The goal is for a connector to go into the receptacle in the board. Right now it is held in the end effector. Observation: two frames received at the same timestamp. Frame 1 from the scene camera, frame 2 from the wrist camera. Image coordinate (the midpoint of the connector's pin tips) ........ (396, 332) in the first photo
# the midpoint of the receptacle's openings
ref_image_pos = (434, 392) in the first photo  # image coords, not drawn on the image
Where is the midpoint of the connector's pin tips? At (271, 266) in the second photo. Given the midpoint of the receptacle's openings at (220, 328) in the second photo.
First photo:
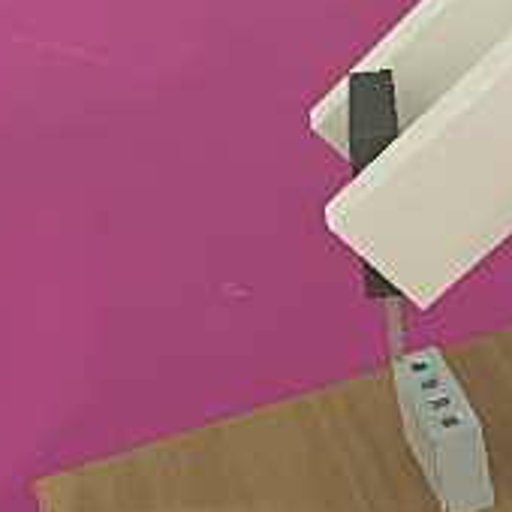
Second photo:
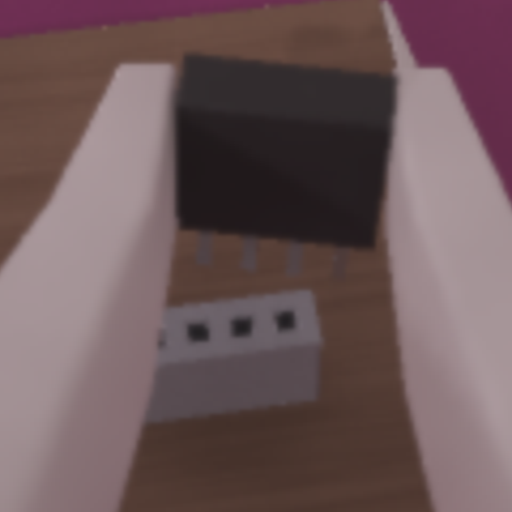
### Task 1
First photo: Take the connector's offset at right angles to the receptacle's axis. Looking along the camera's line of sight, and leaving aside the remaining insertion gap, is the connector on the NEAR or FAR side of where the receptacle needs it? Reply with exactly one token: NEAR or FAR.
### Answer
FAR

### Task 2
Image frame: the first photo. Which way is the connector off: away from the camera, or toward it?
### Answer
away

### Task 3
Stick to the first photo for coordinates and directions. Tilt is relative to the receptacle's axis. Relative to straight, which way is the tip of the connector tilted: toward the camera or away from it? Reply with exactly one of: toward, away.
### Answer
toward

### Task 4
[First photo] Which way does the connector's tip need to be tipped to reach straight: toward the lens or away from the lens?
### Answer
Away from the lens, by 3°.
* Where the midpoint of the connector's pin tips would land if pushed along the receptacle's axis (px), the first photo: (404, 375)
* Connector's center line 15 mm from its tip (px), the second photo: (281, 164)
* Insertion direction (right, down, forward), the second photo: [-0.01, 0.69, 0.72]
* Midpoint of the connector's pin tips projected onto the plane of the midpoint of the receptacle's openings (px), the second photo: (270, 300)

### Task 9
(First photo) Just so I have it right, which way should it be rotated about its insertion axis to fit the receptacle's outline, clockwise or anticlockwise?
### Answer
Anticlockwise
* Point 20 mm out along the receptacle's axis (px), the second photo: (216, 179)
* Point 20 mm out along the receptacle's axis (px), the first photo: (400, 212)

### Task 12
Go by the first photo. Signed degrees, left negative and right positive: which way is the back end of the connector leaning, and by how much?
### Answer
+4°
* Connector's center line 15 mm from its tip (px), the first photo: (381, 194)
